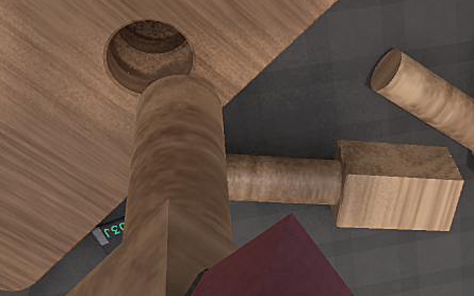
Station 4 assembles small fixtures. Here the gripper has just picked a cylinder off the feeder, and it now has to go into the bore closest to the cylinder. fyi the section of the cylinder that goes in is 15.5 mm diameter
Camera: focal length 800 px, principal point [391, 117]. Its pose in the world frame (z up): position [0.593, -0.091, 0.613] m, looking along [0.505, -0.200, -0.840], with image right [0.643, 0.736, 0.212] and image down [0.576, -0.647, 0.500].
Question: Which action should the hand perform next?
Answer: Shift the cylinder 6.0 mm left and 6.3 mm to the near side. Then push it straight in.
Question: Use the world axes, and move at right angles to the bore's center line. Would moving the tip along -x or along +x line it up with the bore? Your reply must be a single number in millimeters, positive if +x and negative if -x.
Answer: -8.6
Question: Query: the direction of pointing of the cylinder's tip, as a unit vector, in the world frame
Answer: [0.02, -0.02, -1.00]
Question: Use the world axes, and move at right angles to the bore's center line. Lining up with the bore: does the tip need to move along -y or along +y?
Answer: +y
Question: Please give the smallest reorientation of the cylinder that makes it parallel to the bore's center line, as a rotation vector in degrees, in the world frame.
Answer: [1, 1, 0]
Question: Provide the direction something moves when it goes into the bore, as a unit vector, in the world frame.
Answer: [0.00, 0.00, -1.00]
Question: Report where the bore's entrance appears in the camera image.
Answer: [150, 60]
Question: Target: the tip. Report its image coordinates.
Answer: [180, 111]
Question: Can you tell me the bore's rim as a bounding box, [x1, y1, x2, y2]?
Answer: [106, 21, 192, 96]
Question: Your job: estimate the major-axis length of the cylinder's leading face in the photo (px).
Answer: 85
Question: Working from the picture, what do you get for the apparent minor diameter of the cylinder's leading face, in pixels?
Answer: 72
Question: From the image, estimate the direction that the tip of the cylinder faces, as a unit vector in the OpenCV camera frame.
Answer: [-0.22, -0.48, 0.85]
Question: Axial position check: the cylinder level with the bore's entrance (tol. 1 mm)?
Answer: no
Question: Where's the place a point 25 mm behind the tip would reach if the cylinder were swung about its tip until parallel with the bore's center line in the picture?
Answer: [178, 188]
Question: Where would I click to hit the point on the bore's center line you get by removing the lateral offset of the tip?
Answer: [148, 80]
